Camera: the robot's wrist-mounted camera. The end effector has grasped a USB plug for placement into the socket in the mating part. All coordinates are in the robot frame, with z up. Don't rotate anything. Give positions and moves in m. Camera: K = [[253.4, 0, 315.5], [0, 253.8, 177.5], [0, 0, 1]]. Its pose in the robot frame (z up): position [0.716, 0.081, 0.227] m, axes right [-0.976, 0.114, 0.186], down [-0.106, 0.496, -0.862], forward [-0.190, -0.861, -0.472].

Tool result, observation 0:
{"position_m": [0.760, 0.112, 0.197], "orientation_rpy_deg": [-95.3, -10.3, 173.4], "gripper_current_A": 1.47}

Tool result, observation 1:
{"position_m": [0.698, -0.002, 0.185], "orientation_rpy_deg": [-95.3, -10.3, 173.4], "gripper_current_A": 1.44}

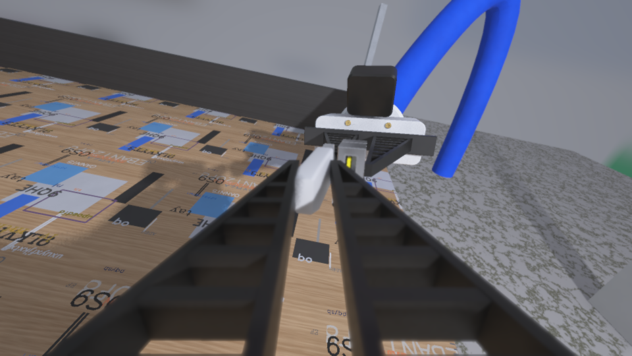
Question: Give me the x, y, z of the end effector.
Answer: [0.698, -0.002, 0.185]
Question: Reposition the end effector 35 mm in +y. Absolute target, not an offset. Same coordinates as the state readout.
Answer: [0.698, 0.033, 0.185]
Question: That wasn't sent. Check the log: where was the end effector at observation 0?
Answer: [0.760, 0.112, 0.197]
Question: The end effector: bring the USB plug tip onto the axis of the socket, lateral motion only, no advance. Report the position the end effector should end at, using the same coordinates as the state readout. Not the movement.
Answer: [0.688, 0.002, 0.182]
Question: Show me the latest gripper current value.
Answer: 1.44 A
